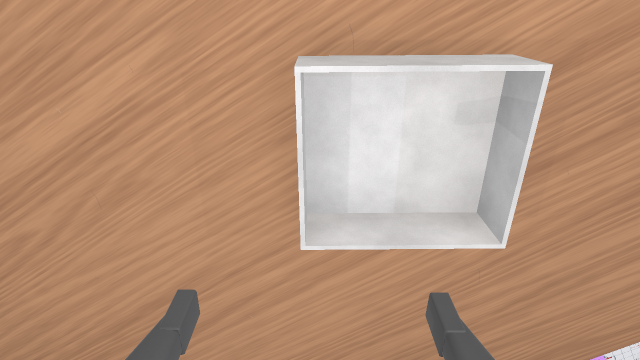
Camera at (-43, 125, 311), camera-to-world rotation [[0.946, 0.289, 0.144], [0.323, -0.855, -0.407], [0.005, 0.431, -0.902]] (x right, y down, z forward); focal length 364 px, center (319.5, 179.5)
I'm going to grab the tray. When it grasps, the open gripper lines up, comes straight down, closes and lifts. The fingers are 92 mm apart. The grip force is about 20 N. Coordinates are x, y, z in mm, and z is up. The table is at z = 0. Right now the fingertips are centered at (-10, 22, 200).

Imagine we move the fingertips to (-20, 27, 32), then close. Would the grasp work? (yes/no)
yes

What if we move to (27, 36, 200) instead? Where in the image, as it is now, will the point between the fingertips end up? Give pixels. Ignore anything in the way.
(411, 301)

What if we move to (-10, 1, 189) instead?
(299, 318)

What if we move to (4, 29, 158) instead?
(344, 238)
